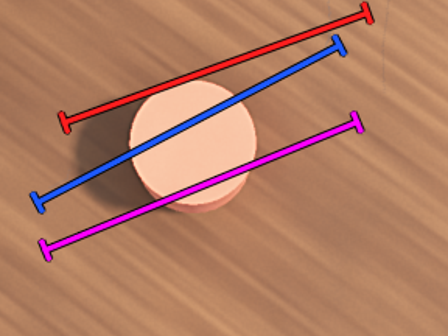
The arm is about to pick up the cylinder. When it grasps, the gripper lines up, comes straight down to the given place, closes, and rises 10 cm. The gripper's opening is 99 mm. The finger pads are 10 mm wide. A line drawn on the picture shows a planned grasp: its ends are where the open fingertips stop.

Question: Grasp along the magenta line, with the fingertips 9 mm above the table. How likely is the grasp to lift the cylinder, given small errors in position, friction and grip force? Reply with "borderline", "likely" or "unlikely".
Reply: likely
